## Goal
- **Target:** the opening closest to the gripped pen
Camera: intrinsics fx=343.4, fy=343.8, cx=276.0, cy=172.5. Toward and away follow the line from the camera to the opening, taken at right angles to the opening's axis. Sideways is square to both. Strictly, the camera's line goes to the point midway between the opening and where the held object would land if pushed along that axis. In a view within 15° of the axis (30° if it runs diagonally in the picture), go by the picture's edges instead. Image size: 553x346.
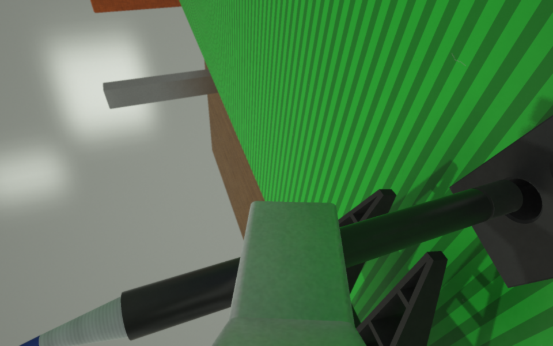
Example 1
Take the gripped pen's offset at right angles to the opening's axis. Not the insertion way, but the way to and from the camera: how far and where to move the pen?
1.9 mm farther from the camera

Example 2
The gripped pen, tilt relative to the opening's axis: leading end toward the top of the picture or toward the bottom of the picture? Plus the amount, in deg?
0°

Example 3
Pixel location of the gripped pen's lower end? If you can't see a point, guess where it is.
[509, 194]

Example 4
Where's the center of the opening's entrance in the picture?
[517, 200]

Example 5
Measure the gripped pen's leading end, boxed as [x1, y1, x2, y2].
[497, 182, 522, 207]

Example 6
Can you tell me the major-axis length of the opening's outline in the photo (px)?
47

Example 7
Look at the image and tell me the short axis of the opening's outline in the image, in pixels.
37

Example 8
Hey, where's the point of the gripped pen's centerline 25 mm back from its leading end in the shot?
[439, 216]

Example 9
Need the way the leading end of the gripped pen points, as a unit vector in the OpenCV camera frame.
[0.93, -0.22, 0.29]

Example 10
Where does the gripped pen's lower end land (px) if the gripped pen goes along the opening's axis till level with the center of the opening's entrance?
[519, 191]

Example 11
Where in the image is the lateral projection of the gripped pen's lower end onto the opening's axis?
[507, 203]
